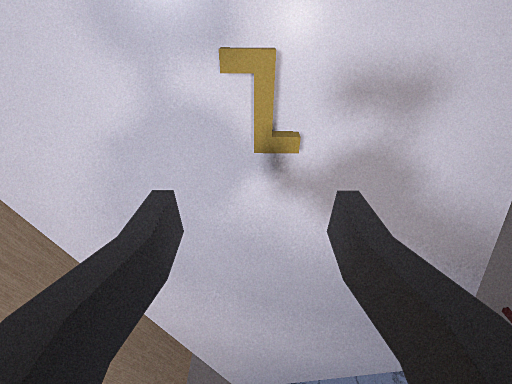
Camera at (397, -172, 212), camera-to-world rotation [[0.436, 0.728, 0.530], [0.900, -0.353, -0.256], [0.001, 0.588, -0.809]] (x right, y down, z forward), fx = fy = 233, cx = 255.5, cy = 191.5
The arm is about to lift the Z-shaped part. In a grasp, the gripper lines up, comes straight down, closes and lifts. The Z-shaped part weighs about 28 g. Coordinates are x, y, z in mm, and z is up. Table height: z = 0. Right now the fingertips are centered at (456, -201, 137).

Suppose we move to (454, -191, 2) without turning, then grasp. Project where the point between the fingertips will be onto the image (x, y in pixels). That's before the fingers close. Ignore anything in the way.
(264, 105)

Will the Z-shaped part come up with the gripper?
Yes
